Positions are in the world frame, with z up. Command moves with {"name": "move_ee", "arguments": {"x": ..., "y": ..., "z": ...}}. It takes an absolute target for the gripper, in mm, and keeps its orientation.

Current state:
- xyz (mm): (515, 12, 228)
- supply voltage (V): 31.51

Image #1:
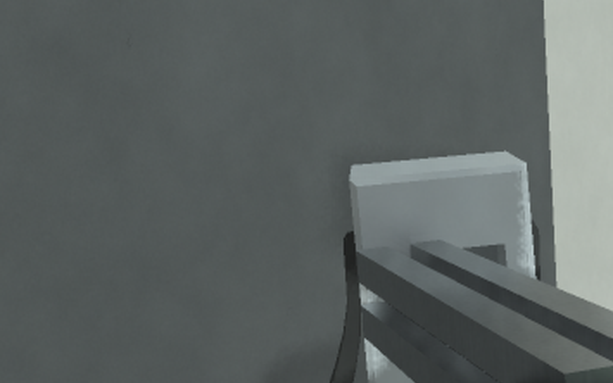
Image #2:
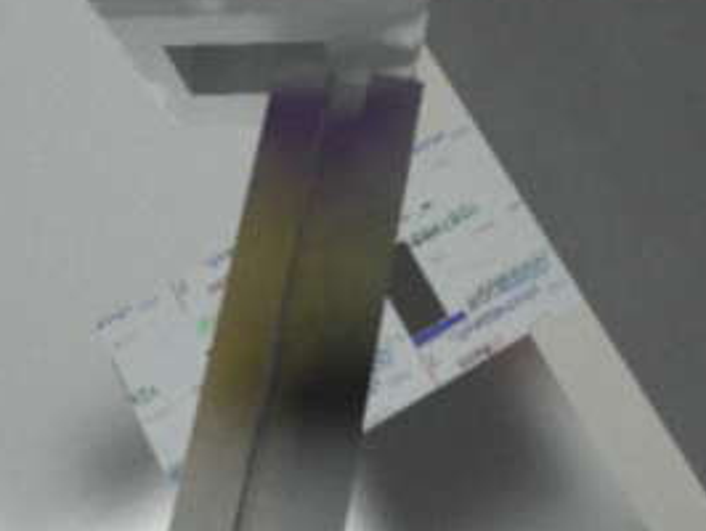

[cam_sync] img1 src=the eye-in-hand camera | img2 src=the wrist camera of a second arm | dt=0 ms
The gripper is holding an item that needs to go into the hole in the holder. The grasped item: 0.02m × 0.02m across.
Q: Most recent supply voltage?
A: 31.51 V
